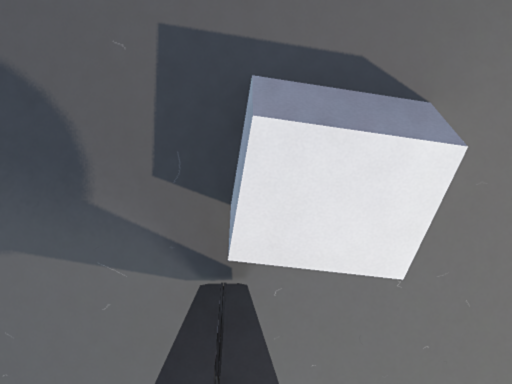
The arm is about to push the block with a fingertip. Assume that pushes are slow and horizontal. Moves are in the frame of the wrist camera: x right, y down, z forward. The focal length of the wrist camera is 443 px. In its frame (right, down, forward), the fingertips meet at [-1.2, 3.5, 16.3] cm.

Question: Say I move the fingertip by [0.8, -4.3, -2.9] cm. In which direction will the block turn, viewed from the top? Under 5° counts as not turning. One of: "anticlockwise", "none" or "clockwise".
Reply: clockwise
